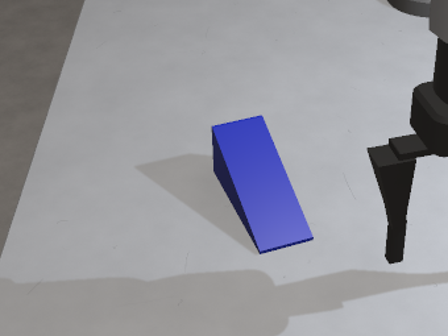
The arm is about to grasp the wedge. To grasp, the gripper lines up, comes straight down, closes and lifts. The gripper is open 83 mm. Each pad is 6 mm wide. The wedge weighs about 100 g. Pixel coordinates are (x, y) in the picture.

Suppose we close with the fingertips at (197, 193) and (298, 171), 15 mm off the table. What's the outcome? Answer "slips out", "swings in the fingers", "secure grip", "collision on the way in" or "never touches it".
secure grip
